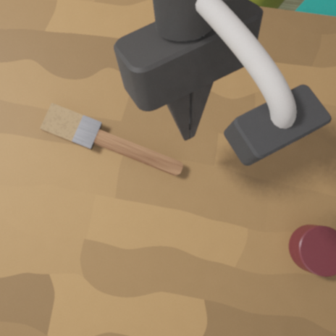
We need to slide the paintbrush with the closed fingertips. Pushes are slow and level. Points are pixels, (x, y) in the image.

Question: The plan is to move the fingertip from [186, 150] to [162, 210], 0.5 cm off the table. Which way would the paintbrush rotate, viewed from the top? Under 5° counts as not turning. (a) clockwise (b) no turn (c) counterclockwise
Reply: a
